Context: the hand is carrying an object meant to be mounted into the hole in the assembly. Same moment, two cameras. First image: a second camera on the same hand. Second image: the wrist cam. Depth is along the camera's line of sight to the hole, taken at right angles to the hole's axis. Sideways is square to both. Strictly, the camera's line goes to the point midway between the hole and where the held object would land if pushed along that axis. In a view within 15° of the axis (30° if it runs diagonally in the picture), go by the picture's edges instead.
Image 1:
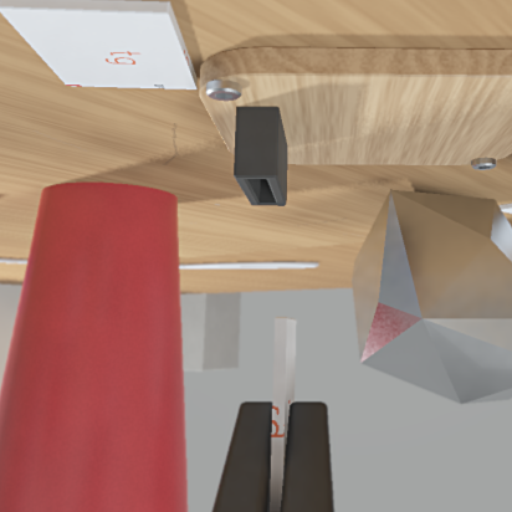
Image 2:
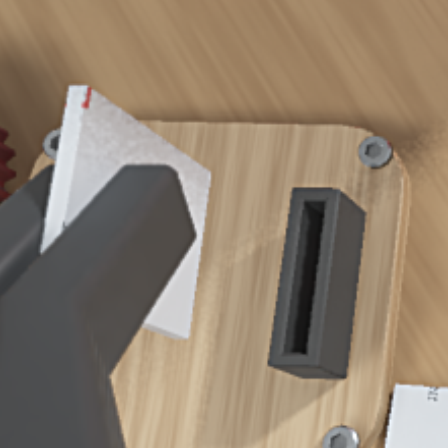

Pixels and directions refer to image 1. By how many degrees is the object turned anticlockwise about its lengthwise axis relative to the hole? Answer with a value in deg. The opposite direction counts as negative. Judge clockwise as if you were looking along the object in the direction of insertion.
1
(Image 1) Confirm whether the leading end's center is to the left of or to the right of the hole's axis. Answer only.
Right
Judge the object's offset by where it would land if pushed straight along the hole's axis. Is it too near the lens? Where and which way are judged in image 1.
Yes
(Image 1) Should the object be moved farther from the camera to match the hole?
Yes
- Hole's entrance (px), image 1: x=262, y=193
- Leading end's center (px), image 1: x=286, y=318
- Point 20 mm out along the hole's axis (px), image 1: x=259, y=291
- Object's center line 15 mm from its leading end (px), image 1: x=284, y=399
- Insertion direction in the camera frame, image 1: [0.00, -0.97, 0.24]
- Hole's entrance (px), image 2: x=303, y=274
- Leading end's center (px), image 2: x=193, y=254
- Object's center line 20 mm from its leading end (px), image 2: x=117, y=213
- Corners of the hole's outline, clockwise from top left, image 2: x=302, y=199, x=325, y=199, x=305, y=353, x=281, y=352
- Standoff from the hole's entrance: 25.3 mm
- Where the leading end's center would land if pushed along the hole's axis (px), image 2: x=267, y=292
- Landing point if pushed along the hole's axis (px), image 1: x=288, y=190
